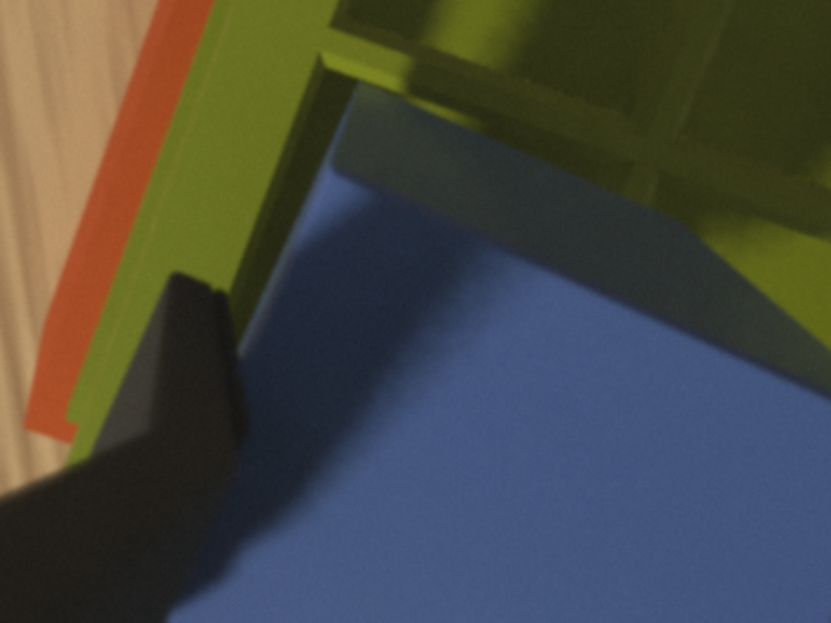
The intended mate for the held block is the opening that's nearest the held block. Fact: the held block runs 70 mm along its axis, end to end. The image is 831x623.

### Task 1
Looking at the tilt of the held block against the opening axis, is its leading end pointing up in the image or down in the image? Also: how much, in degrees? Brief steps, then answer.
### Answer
Leading end at (416, 356)
50 mm back along its center line: (425, 537)
If it were straight, that would be at (557, 583)
The difference has a component of 38.6 px up in the image
At about 10.87 px/mm, that's 38.6 / 10.87 = 3.6 mm
Its tail end leans asin(3.6 / 50) = 4° that way, so its leading end points down in the image
So: down, 4°

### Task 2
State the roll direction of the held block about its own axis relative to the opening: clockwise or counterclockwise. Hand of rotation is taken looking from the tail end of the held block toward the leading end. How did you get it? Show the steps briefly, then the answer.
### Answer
Across its leading end, its midline runs from (271, 286) to (568, 429)
Matched to the opening, that would run from (267, 295) to (571, 420)
So it's rolled about 3° clockwise
So: clockwise

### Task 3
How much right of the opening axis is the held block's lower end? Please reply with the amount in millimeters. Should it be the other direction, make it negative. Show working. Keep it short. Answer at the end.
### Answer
Leading end at (416, 356), opening at (394, 318)
Gap along the axis ≈ 13.5 mm
Pushed straight in, it lands at (392, 318)
Its miss has a component of 1.6 px left
Scale that way ≈ 7.18 px/mm
Offset = 1.6 / 7.18 = 0.2 mm
So: -0.2

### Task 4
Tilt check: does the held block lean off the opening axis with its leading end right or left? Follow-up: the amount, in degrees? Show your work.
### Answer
Leading end at (416, 356)
50 mm back along its center line: (425, 537)
If it were straight, that would be at (557, 583)
The difference has a component of 128.3 px left
At about 11.62 px/mm, that's 128.3 / 11.62 = 11.0 mm
Its tail end leans asin(11.0 / 50) = 13° that way, so its leading end points right
So: right, 13°

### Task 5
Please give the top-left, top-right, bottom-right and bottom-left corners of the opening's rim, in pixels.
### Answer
(328, 68), (616, 169), (456, 553), (179, 462)
